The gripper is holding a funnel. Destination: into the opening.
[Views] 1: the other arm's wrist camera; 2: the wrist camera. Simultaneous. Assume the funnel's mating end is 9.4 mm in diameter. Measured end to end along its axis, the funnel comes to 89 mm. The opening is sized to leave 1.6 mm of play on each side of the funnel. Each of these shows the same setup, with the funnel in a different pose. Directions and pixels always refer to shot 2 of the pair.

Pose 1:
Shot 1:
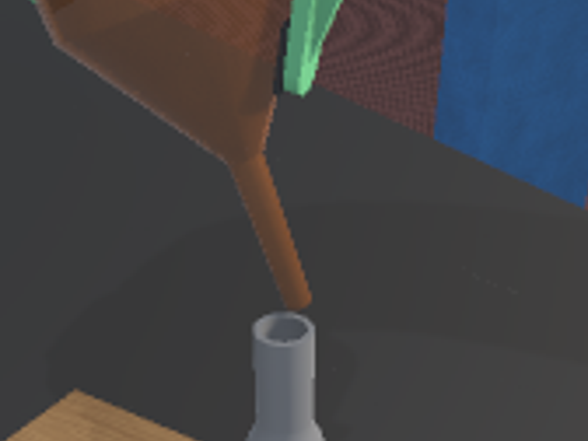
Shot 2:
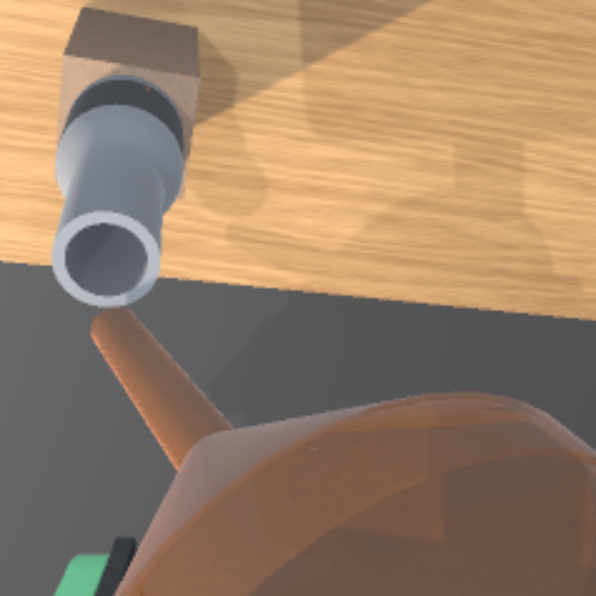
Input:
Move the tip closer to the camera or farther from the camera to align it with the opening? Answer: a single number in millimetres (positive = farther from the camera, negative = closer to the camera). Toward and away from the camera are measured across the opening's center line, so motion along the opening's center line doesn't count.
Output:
-10.9
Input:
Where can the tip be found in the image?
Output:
(114, 327)
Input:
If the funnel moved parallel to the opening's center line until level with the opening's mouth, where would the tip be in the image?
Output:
(114, 322)
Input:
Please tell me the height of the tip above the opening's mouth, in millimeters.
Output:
1.6

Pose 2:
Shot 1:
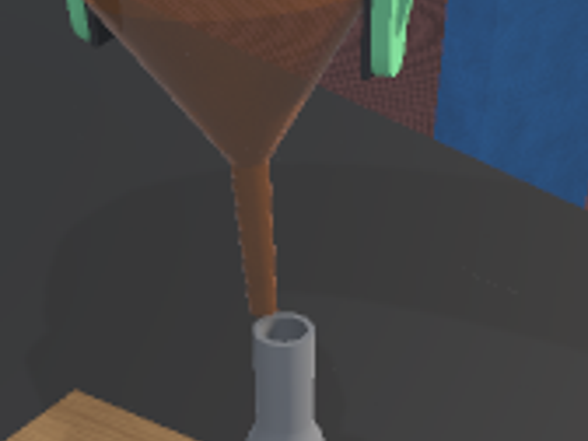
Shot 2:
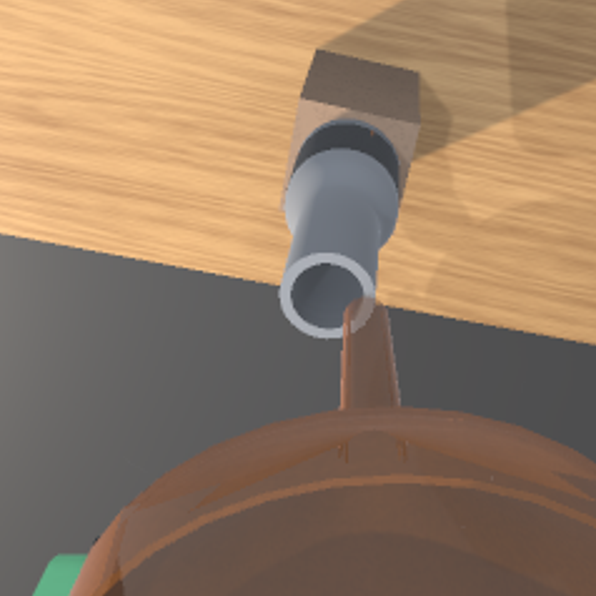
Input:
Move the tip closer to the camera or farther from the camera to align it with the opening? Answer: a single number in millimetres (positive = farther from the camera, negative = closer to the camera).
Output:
-1.3
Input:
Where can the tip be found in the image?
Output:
(366, 316)
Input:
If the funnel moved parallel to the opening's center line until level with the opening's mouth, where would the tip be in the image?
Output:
(366, 308)
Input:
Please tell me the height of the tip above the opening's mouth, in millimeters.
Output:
3.1

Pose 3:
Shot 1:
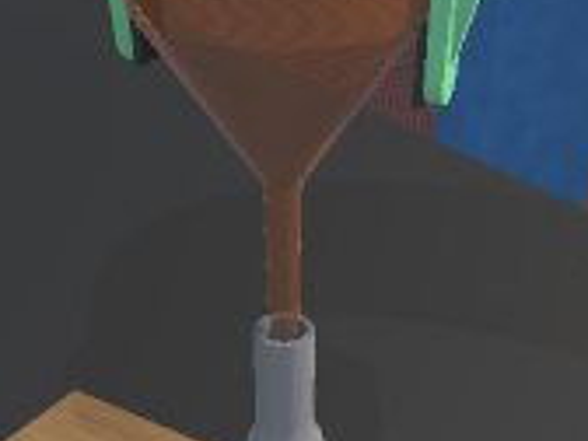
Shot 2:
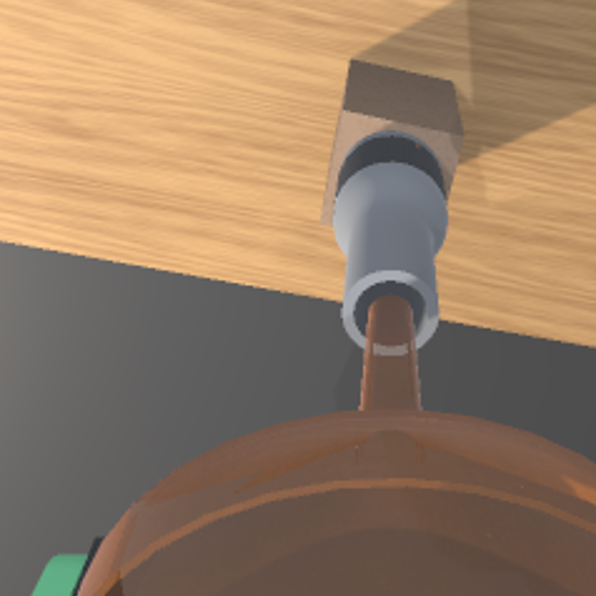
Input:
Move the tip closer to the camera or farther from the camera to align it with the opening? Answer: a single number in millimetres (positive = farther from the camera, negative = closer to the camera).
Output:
0.0
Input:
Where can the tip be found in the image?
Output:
(390, 314)
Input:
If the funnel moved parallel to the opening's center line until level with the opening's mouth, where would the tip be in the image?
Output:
(390, 314)
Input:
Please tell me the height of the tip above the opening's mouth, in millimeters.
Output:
0.2

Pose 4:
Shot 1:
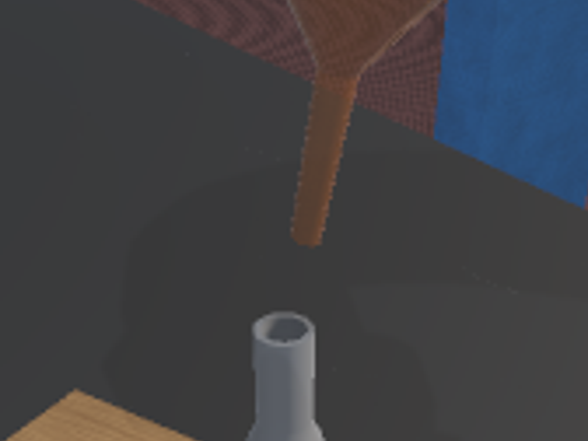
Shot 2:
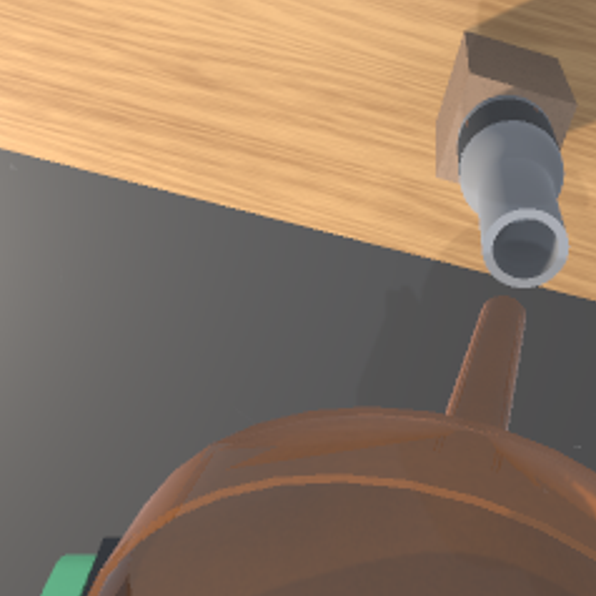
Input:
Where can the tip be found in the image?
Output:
(503, 315)
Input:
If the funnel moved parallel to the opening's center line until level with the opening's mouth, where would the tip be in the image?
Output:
(495, 250)
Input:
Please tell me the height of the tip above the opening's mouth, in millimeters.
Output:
26.9

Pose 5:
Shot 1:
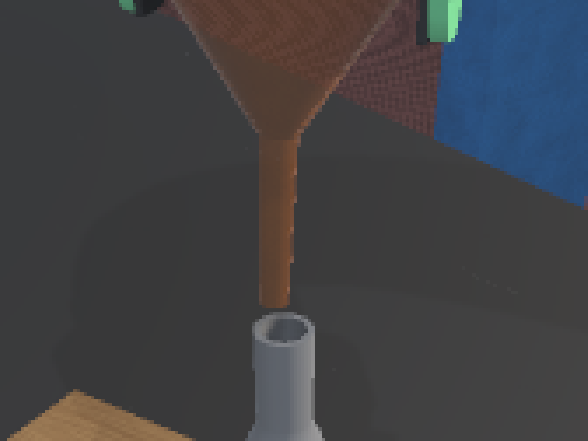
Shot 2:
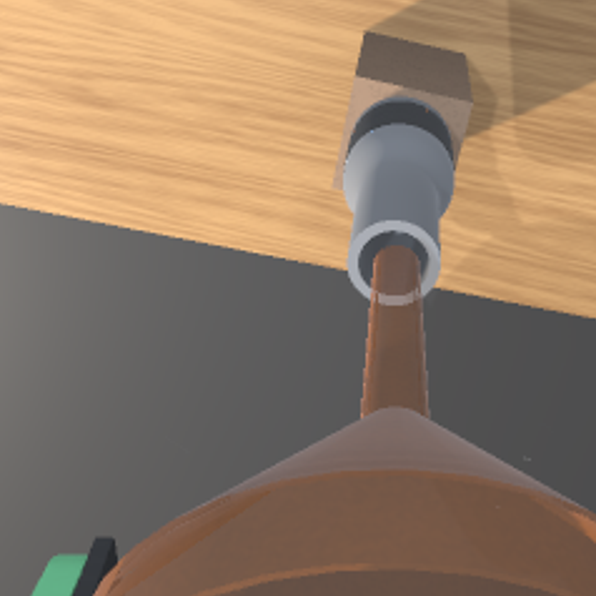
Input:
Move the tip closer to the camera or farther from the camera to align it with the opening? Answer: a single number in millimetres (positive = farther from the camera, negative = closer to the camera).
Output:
4.8
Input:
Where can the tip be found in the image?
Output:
(396, 264)
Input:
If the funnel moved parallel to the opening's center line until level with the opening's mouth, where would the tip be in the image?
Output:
(397, 239)
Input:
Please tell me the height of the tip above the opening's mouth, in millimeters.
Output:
10.5

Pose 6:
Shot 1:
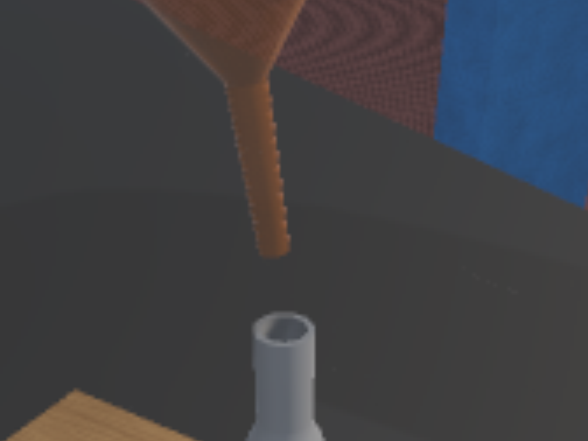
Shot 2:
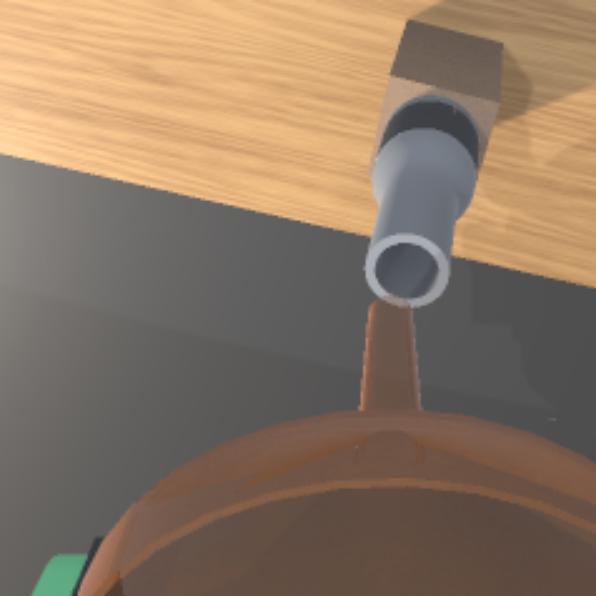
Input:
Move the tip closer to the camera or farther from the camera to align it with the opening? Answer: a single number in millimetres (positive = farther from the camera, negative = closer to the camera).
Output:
6.5
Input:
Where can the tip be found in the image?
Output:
(390, 314)
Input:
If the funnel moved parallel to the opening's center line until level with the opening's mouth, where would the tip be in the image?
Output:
(405, 241)
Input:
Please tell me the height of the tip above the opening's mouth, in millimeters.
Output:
26.2
